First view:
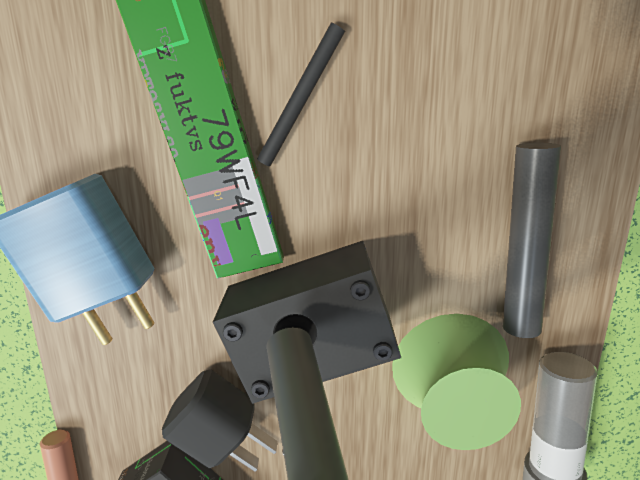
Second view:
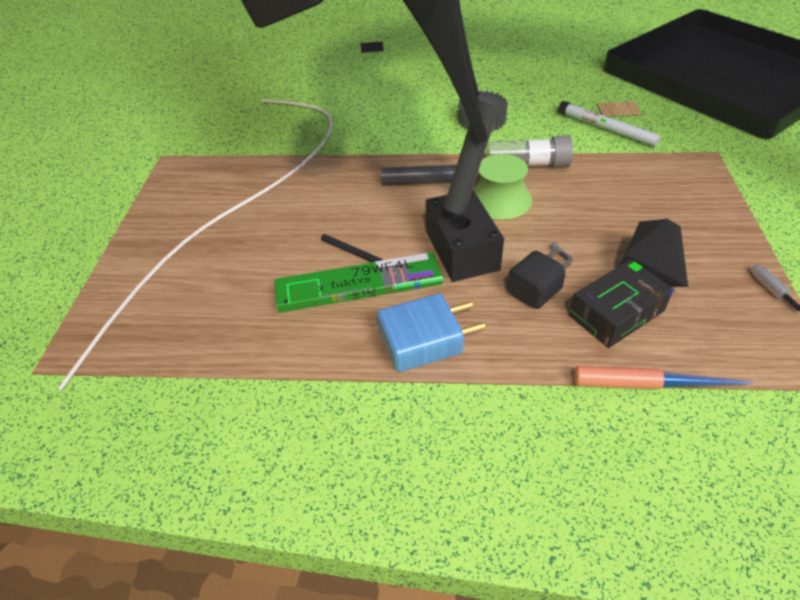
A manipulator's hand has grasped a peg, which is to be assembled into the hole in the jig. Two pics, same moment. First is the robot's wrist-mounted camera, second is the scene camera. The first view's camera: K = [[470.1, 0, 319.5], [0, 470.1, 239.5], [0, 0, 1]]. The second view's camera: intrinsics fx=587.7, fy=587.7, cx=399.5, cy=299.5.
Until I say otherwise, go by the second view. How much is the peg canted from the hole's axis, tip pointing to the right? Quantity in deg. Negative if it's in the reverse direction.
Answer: -15
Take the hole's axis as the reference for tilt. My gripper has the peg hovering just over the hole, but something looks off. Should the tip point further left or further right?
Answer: Further right.
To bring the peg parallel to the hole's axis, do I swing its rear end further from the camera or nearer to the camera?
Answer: nearer
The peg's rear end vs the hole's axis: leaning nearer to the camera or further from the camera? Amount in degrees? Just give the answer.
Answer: further, 13°
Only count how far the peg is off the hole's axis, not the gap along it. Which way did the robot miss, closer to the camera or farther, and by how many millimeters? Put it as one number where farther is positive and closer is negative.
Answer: -1.6 mm
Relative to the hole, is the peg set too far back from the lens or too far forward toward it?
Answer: Too far forward toward the lens, 1.6 mm.
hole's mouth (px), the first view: x=295, y=333
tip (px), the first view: x=289, y=344
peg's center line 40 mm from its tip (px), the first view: x=313, y=460
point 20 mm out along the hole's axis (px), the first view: x=292, y=367
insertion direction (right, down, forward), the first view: [0.00, -0.33, 0.94]
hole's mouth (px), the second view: x=459, y=221
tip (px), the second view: x=454, y=208
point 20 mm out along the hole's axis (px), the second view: x=460, y=198
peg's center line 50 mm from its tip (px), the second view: x=477, y=137
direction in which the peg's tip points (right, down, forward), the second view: [-0.23, 0.79, 0.56]
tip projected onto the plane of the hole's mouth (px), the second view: x=454, y=223
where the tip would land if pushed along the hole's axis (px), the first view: x=291, y=324
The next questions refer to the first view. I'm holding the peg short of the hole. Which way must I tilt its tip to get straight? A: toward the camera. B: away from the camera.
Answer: B
